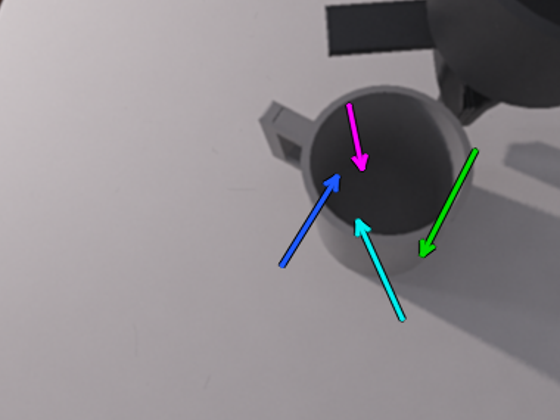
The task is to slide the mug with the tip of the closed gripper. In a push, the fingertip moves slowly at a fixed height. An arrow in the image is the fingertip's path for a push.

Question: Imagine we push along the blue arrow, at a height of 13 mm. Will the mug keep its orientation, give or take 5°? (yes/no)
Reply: no
